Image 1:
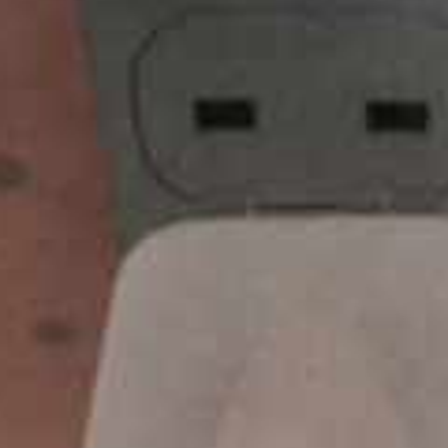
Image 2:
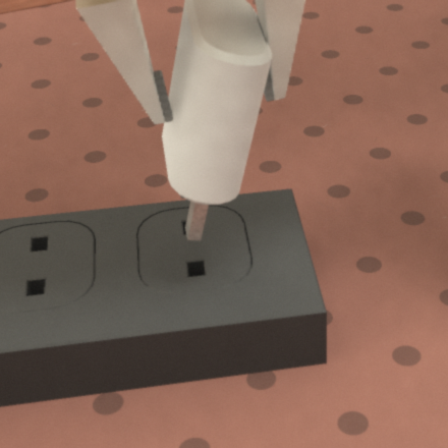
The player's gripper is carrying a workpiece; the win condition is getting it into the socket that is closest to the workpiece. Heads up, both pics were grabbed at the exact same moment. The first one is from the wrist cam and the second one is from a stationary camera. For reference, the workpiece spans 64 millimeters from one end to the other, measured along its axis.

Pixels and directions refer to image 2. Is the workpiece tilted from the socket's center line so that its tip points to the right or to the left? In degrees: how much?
15° left
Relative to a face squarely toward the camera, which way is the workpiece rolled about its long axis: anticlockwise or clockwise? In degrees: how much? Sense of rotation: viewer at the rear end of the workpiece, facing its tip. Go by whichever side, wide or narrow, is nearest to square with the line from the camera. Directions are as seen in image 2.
12° anticlockwise
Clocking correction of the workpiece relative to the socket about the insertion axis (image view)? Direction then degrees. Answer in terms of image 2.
CW 2 deg
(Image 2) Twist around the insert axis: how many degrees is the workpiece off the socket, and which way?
2°, counterclockwise
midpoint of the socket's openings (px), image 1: (310, 116)
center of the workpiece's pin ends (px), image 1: (319, 197)
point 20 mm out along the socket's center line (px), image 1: (308, 236)
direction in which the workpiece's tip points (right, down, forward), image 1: [-0.02, -0.71, 0.70]
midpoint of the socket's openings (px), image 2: (193, 246)
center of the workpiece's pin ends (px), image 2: (189, 214)
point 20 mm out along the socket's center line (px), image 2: (187, 195)
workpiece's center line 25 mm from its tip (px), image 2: (203, 145)
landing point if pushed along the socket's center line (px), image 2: (193, 248)
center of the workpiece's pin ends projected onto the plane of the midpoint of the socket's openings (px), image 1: (319, 117)
